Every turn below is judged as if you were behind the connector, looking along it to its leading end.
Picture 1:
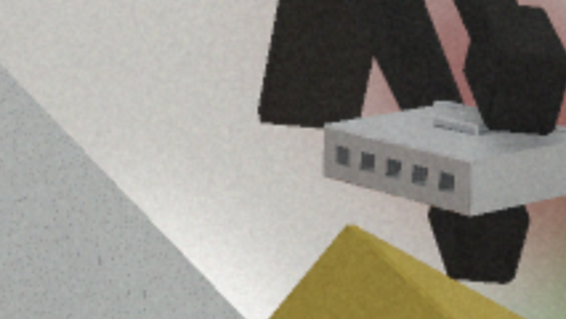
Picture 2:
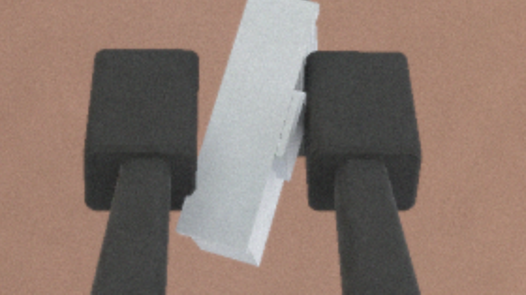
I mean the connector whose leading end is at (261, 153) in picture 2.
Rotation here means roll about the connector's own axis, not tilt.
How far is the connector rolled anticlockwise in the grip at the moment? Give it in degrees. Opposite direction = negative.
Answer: -16
